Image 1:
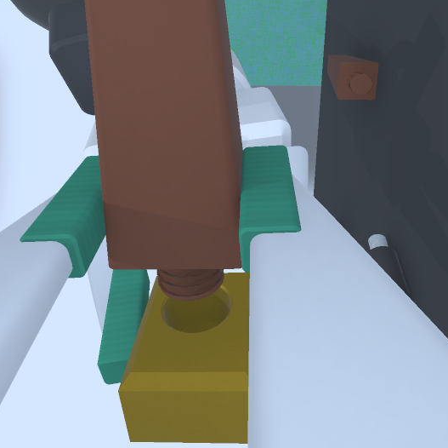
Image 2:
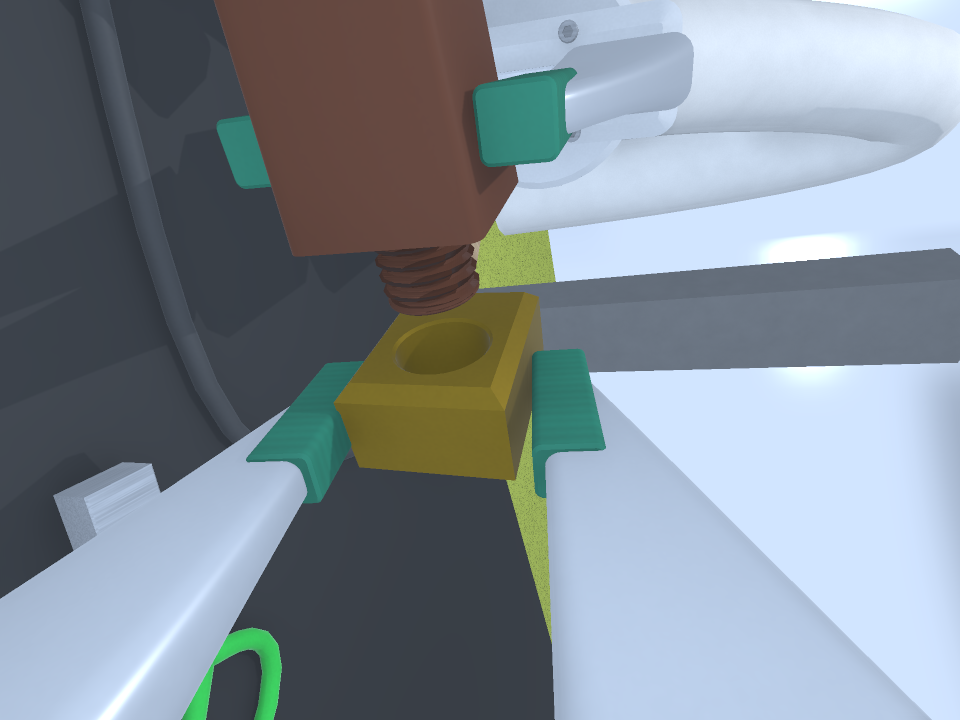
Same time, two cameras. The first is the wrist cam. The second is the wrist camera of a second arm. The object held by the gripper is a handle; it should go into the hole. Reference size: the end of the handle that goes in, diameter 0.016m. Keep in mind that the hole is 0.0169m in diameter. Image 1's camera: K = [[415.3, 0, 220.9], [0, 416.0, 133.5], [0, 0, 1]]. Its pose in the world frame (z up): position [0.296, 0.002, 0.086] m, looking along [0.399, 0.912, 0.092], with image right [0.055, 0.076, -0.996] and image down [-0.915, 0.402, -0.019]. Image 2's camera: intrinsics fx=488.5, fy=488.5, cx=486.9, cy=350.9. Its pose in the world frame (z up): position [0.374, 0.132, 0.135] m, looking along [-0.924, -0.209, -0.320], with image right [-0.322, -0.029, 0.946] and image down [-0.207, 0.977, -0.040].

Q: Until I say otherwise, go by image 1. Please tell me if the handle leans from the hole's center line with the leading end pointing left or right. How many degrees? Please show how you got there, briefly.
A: Leading end at (191, 279)
50 mm back along its center line: (169, 69)
If it were straight, that would be at (162, 70)
The difference has a component of 6.5 px right
At about 5.11 px/mm, that's 6.5 / 5.11 = 1.3 mm
Its tail end leans asin(1.3 / 50) = 1° that way, so its leading end points left
Answer: left, 1 deg
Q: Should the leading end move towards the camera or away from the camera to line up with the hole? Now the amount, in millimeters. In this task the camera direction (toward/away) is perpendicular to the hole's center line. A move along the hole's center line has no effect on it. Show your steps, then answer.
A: Image 1: leading end at (191, 279), hole at (196, 304)
Image 2: leading end at (434, 293), hole at (442, 343)
Let g be the gap along the axis, d the offset away from image 1's camera, and s the offset to the right in image 1
s ≈ -0.3 mm
In image 1 it looks 5.7 mm out along the axis: 0.75 g + 0.66 d = 5.7
In image 2 it looks 8.4 mm out along the axis: 0.86 g - 0.51 d + 0.1 s = 8.4
Solving: g = 8.9 mm, d = -1.5 mm
Answer: away, 1.5 mm
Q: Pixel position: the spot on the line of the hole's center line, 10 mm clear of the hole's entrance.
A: (192, 271)
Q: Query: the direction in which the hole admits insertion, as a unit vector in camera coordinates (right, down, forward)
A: [0.09, 0.94, 0.34]
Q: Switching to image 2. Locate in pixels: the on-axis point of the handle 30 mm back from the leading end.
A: (385, 96)
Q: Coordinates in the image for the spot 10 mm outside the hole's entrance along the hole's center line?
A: (430, 292)
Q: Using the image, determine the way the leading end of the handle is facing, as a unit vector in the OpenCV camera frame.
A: [0.16, 0.83, 0.54]
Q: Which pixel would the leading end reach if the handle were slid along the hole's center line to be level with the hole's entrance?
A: (444, 338)
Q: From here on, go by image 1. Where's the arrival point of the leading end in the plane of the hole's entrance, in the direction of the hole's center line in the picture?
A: (196, 309)
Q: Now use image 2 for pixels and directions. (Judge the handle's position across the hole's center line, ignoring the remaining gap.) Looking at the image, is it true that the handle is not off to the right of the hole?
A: No
